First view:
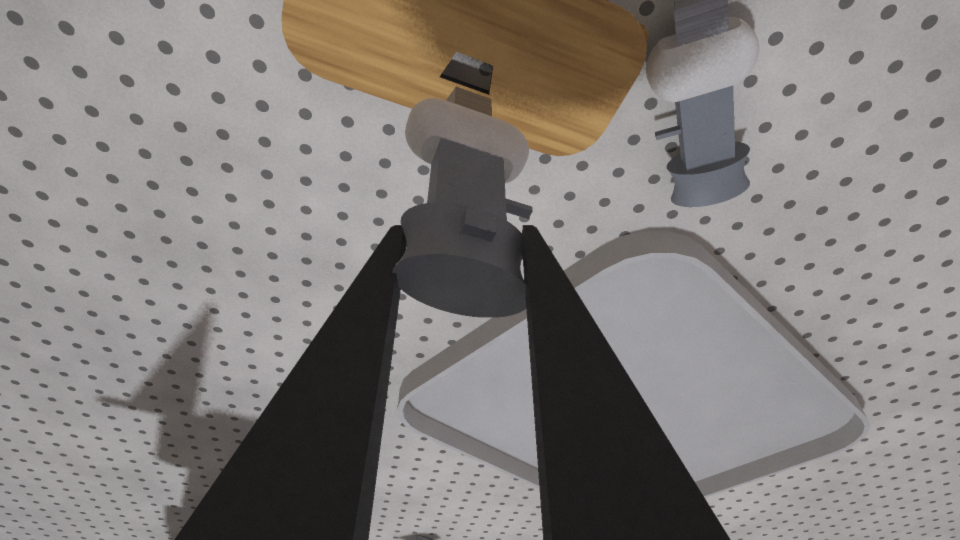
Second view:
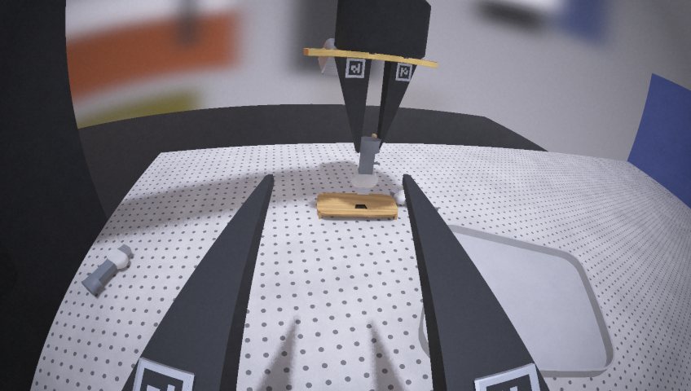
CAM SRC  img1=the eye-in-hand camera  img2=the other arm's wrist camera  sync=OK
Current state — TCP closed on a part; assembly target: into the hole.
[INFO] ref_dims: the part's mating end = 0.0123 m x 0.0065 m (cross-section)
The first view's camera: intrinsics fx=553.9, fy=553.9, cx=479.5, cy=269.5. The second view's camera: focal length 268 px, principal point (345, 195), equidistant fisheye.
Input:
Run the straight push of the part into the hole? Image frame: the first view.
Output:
Yes. It's lined up and straight, so guide it straight in.

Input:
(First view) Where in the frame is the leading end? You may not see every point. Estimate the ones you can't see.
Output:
(468, 103)

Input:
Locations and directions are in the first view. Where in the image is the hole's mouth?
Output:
(469, 72)

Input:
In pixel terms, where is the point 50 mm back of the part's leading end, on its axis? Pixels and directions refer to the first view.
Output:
(464, 243)

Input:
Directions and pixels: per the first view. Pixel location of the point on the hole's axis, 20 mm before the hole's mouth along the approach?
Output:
(468, 110)

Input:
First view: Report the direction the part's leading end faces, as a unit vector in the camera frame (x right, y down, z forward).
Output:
[0.00, -0.70, 0.71]

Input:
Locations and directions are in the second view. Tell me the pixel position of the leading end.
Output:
(362, 193)

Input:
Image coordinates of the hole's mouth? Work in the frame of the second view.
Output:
(360, 206)

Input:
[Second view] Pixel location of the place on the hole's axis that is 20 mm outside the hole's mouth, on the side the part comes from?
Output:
(362, 190)

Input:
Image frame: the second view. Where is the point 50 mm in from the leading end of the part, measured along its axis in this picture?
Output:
(368, 149)

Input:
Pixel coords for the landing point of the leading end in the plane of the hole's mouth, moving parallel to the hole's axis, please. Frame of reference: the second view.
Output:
(360, 206)

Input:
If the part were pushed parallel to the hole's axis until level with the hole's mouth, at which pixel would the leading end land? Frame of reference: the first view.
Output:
(469, 72)

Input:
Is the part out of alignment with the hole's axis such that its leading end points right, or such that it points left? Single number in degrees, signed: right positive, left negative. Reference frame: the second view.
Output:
0

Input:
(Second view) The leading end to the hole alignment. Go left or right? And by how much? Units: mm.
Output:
0 mm
